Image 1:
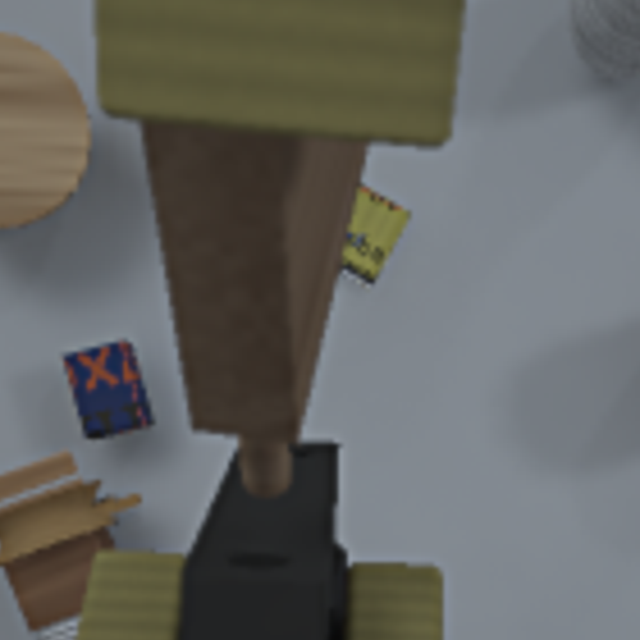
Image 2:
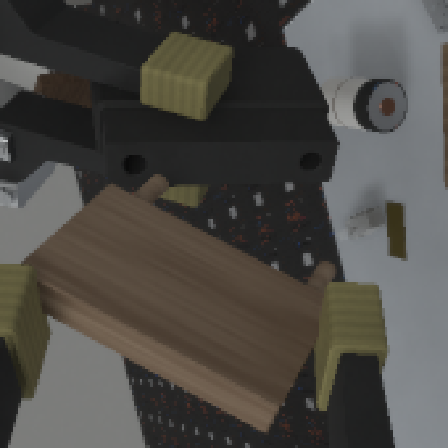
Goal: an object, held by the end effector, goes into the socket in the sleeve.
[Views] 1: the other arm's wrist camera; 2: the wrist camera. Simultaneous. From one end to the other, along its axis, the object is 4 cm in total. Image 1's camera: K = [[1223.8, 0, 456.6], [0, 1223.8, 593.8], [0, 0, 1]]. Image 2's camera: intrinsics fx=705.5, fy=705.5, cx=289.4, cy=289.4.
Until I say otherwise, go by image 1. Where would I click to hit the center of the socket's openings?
(275, 496)
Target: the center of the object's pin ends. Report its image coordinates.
(307, 323)
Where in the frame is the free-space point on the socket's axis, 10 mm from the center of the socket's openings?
(277, 394)
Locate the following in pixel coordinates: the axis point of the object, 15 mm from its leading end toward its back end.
(301, 192)
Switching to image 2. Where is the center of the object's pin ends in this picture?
(243, 223)
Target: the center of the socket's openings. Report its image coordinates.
(226, 164)
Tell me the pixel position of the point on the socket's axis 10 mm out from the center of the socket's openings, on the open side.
(234, 193)
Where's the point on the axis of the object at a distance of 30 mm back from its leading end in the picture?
(170, 315)
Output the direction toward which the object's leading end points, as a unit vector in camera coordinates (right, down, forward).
[0.38, -0.60, 0.71]
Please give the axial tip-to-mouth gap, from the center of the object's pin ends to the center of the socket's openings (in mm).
16.7 mm
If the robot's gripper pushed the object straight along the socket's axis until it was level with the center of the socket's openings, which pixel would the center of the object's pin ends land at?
(228, 173)
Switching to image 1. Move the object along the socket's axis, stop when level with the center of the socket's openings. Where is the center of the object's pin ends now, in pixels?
(302, 495)
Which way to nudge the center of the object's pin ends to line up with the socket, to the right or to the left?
left
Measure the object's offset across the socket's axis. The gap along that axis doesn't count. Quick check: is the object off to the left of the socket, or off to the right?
It's off to the right.
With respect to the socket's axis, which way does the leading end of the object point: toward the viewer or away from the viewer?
away
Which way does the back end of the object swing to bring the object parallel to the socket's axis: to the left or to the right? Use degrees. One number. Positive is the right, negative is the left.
3
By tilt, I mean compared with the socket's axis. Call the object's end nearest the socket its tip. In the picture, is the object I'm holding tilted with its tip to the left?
No
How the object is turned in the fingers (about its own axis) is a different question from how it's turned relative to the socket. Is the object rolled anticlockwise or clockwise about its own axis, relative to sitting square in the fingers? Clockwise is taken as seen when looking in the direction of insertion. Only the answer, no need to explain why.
clockwise
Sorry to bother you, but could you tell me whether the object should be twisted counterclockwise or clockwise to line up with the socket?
Counterclockwise
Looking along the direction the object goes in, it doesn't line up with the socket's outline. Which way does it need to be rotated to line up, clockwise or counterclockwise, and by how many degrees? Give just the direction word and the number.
counterclockwise 7
